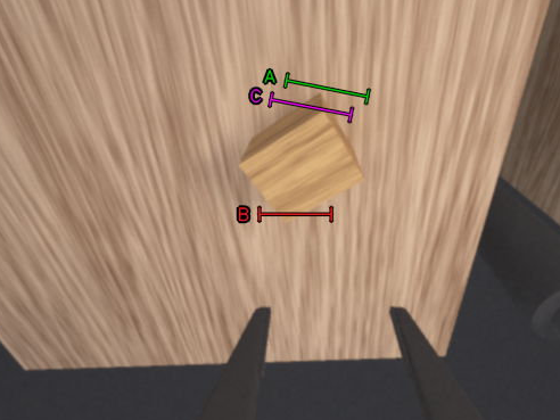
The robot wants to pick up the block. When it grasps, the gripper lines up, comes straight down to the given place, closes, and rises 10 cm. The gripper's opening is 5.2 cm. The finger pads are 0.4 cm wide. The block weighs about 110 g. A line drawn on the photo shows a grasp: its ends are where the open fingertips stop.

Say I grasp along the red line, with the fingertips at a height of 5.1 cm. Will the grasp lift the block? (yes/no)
no
